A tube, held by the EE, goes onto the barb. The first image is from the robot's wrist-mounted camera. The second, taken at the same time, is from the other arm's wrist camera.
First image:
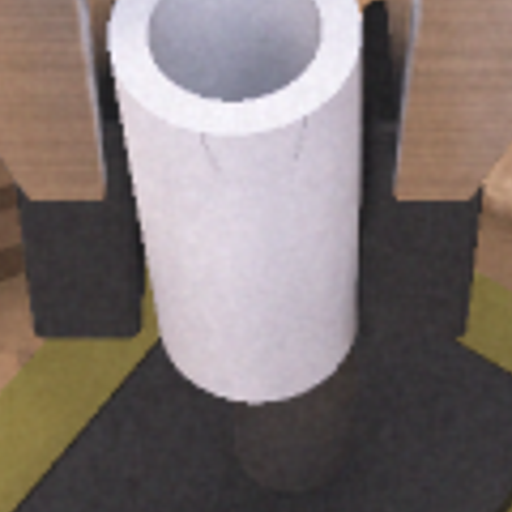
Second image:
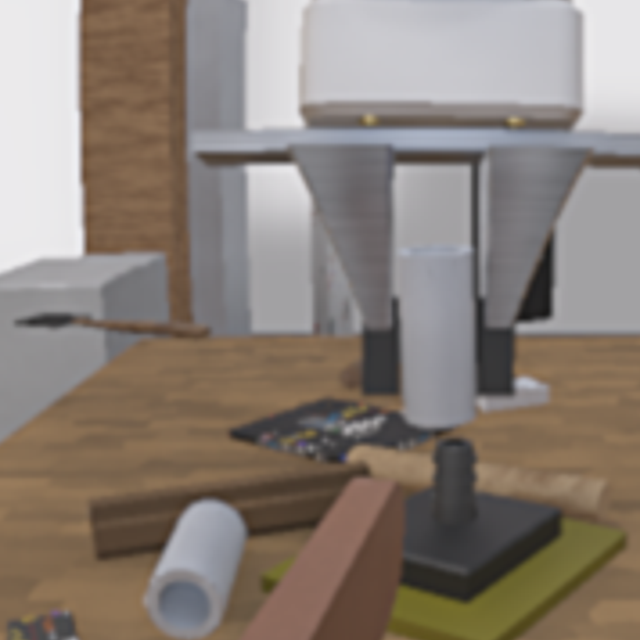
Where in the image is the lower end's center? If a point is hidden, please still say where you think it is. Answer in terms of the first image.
(258, 313)

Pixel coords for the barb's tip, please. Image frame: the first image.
(295, 346)

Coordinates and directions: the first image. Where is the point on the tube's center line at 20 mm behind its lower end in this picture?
(248, 193)

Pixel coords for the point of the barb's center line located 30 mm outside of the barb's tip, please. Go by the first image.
(299, 164)

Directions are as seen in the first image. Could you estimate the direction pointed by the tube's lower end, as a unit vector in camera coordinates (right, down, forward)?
[0.04, 0.53, 0.85]

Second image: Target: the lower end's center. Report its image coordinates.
(440, 416)

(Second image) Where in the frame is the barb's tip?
(454, 442)

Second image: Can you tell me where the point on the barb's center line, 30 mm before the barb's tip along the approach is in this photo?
(454, 324)

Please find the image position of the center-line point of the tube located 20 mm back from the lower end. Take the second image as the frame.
(437, 337)

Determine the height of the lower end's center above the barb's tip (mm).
6.9 mm

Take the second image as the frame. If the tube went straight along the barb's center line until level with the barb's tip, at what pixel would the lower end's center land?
(441, 443)

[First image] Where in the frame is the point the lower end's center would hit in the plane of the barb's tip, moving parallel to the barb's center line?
(258, 350)

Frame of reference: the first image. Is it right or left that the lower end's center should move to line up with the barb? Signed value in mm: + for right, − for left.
3.4

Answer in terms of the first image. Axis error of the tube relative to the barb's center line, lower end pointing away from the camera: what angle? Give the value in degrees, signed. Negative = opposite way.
1

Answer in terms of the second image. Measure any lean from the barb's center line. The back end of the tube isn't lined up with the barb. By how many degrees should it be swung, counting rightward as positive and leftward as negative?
+2°

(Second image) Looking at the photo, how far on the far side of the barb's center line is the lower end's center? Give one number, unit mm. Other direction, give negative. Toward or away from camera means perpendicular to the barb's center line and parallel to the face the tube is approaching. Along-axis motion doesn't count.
-0.6
